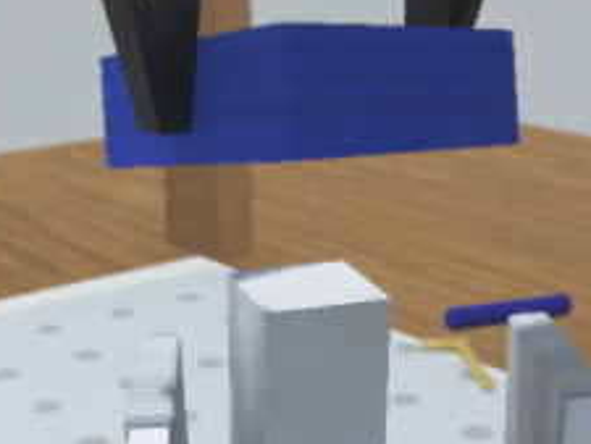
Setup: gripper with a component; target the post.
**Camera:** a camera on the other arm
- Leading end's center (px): (310, 156)
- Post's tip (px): (306, 285)
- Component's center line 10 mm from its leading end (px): (305, 76)
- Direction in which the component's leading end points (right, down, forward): [0.06, 1.00, 0.06]
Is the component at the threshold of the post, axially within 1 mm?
No
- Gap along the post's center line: 18.1 mm
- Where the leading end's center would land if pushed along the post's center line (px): (309, 292)
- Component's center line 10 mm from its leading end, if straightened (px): (310, 76)
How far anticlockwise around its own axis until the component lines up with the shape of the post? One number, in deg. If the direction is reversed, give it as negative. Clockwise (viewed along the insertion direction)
-21
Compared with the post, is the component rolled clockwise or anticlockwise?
Anticlockwise
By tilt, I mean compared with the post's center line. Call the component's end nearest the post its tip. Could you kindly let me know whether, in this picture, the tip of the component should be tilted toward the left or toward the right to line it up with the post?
The tip should be tilted toward the left.
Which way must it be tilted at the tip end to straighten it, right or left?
left
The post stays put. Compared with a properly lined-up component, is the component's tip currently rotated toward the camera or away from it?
The tip is rotated 11° toward the camera.
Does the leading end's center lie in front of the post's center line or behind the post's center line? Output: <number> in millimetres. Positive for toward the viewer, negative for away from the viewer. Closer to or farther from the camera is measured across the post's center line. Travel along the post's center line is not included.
3.1
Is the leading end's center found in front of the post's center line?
Yes
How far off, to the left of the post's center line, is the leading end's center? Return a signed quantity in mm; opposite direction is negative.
-0.4
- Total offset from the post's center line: 3.1 mm
